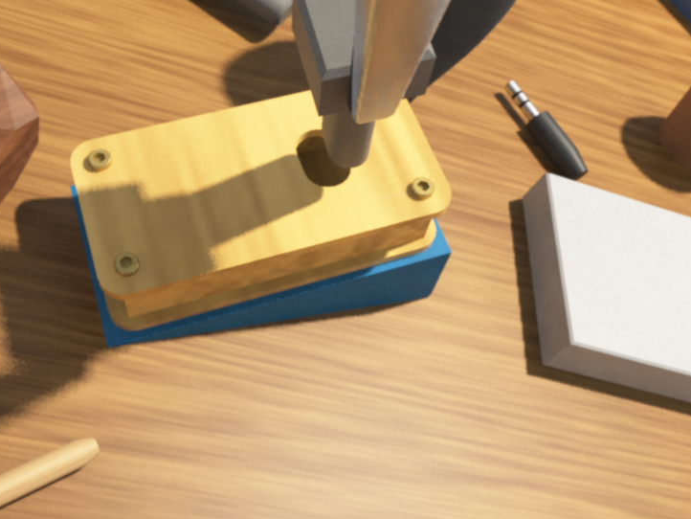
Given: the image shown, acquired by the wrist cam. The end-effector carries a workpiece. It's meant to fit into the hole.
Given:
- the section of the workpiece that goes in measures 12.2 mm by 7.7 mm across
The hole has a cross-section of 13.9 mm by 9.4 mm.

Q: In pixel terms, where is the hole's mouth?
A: (323, 157)
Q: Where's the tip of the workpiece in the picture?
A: (344, 141)
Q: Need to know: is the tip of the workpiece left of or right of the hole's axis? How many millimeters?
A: 4 mm right
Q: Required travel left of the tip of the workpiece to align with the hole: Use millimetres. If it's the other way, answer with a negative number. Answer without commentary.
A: 4
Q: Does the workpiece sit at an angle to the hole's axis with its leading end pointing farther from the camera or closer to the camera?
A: Farther
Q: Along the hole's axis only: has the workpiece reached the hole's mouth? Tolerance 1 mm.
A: No
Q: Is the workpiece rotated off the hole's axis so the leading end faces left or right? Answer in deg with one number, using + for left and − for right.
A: -1
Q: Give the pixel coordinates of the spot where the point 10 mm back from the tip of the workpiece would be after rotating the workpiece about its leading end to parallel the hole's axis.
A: (351, 108)
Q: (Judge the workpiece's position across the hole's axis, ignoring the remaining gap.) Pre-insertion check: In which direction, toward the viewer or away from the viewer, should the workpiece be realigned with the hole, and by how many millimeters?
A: Away from the viewer, 1 mm
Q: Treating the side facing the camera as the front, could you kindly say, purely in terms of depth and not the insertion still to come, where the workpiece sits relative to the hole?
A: In front of it
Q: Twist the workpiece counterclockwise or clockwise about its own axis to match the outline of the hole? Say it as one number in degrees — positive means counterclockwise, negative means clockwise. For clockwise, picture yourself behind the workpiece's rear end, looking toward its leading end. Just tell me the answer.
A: 4
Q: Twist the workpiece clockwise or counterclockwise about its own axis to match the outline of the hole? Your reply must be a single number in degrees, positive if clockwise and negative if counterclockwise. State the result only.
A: -4
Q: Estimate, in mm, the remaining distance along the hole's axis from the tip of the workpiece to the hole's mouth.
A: 8 mm
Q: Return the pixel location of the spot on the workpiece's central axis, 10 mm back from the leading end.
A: (349, 113)
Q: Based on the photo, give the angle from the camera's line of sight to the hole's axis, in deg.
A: 35
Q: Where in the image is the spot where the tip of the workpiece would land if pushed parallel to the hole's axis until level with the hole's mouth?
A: (340, 165)
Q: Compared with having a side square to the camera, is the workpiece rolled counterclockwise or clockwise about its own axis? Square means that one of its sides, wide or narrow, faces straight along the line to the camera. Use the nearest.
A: Counterclockwise
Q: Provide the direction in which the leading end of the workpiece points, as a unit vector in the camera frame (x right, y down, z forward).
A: [-0.01, 0.40, 0.92]
